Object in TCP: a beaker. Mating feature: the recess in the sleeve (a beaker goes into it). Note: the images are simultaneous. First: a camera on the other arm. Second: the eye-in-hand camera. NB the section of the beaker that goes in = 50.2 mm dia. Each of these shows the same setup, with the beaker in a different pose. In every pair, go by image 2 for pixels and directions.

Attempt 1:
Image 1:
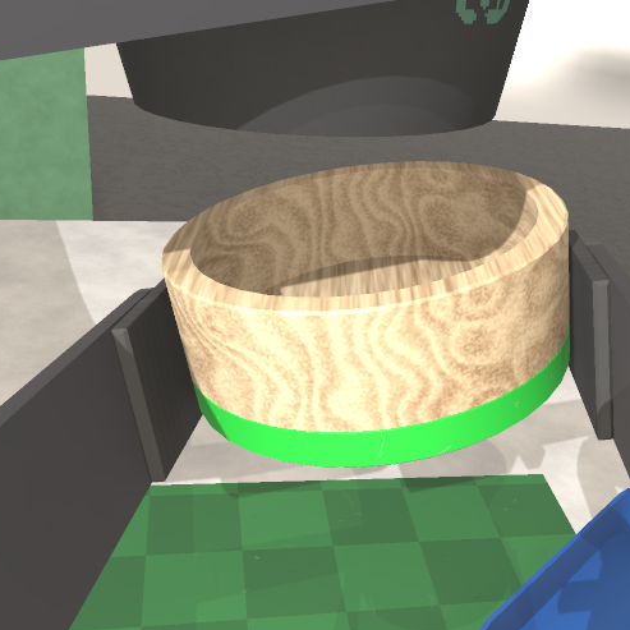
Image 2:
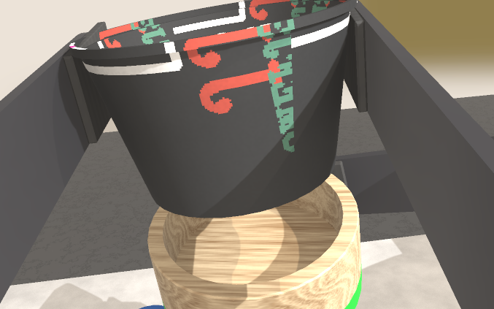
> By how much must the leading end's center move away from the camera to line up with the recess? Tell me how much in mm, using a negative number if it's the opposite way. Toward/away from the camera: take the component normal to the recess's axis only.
+4.1
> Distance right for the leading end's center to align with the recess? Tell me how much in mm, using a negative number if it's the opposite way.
+0.5
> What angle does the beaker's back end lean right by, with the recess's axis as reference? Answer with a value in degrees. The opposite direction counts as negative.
-2
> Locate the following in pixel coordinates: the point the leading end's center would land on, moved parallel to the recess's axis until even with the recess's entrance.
(251, 223)

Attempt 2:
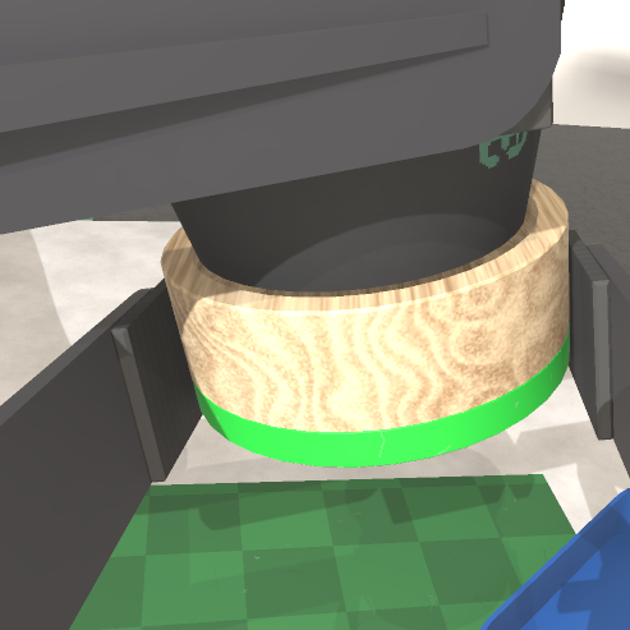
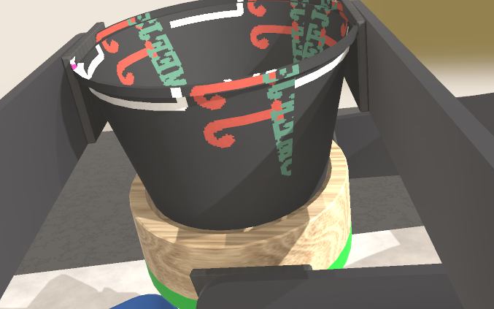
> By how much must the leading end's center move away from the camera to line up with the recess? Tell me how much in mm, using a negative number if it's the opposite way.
+0.5
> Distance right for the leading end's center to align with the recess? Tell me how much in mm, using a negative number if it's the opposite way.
-0.1
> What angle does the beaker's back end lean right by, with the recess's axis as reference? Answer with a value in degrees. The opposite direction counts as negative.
0
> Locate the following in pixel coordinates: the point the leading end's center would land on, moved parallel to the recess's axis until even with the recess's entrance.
(238, 171)
